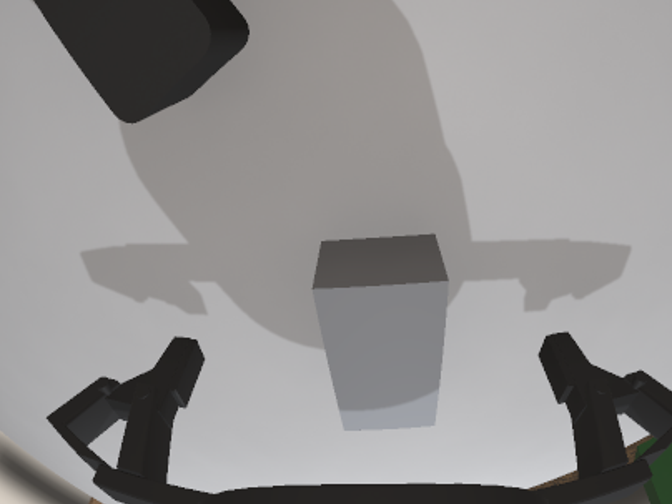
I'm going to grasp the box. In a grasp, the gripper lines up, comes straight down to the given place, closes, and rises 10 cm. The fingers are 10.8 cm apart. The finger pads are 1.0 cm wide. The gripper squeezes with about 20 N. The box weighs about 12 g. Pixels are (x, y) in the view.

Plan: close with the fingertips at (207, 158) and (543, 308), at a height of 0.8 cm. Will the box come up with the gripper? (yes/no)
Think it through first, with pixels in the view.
Way in: clear.
The fingers overlap it by 1.4 cm from their tips.
They only catch its edge, so the first finger pushes it aside.
Answer: no
